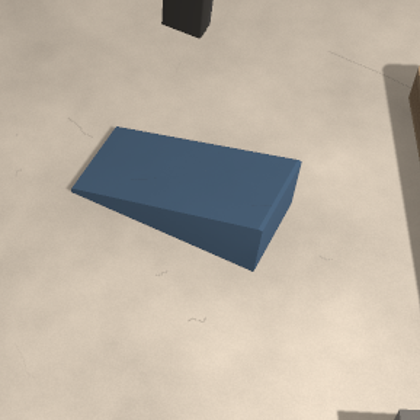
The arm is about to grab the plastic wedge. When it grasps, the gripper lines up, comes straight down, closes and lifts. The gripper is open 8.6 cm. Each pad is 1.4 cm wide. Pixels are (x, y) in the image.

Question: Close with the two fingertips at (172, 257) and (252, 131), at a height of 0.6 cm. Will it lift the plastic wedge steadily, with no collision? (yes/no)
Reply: yes
